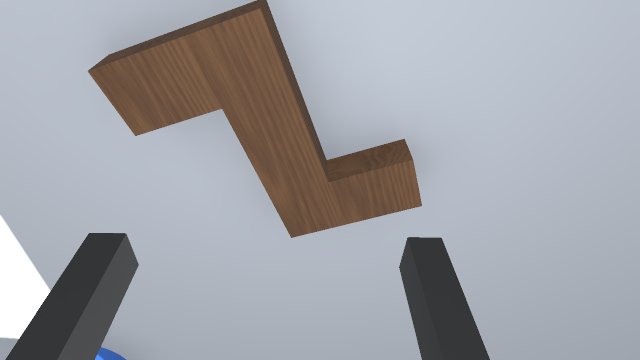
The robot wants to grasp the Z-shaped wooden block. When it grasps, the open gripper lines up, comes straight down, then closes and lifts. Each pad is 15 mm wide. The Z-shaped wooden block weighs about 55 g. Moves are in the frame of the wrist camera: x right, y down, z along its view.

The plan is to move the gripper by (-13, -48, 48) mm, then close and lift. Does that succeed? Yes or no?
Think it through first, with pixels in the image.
Open fingertips: (160, 122) and (352, 128)
Their height above the table: -4 mm
Way in: a finger hits the Z-shaped wooden block at (135, 135).
Answer: No

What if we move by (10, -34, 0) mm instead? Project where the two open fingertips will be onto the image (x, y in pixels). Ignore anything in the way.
(164, 143) and (430, 150)

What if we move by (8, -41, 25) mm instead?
(186, 130) and (407, 136)
